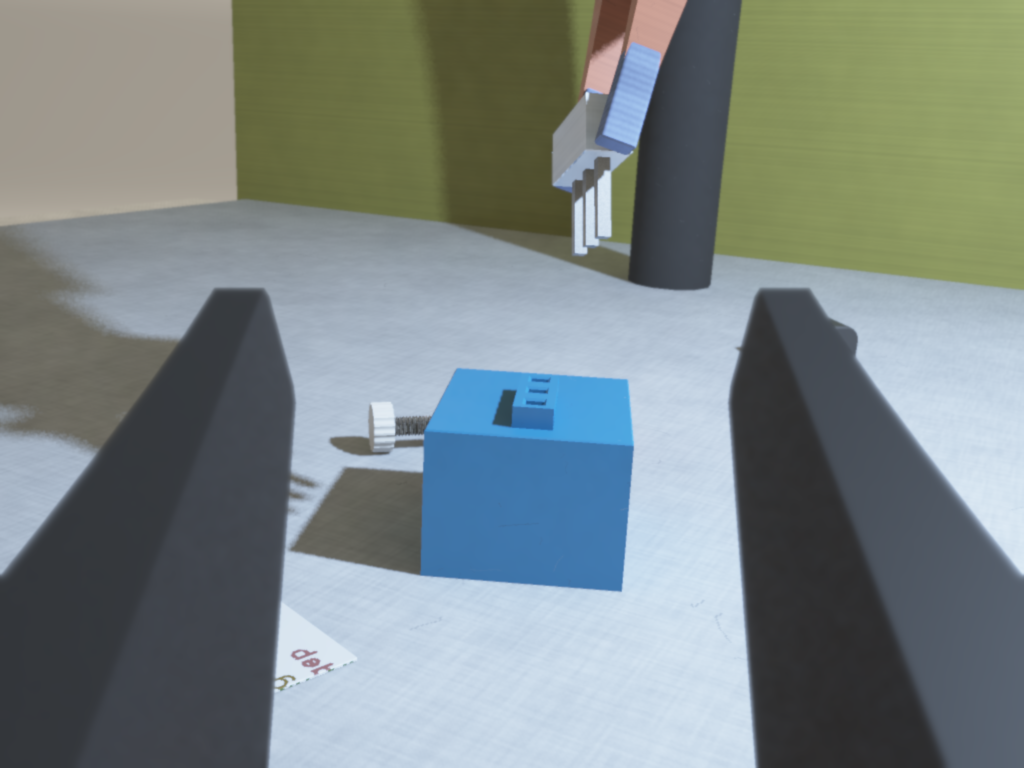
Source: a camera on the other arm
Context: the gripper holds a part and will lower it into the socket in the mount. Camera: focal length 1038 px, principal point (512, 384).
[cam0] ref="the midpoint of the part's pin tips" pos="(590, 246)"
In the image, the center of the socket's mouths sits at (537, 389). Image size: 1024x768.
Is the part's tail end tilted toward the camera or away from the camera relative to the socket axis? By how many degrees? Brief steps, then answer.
If it were straight, the part would be seen about 82° from end-on
It's seen about 102° from end-on
Its tail end leans 102 - 82 = 20° away from the camera, so its lower end points toward the camera
So: away, 20°

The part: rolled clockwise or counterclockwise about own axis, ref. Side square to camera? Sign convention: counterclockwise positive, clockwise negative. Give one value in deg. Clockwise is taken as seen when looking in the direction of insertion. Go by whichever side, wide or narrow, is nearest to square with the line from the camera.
+16

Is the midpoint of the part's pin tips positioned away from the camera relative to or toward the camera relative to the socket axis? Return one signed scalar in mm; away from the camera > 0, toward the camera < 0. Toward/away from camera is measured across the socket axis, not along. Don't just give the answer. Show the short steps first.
Lower end at (590, 246), socket at (537, 389)
Gap along the axis ≈ 44.1 mm
Pushed straight in, it lands at (580, 395)
Its miss has a component of 2.7 px toward the camera
Scale that way ≈ 0.96 px/mm
Offset = 2.7 / 0.96 = 2.8 mm
So: -2.8

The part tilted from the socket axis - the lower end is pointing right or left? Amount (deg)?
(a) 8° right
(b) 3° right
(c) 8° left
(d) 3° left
b

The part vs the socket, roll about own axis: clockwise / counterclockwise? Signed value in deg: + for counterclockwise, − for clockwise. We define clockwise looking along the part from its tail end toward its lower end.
+16
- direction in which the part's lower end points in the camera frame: [0.00, 1.00, -0.07]
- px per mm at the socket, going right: 3.3
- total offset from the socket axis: 13.2 mm
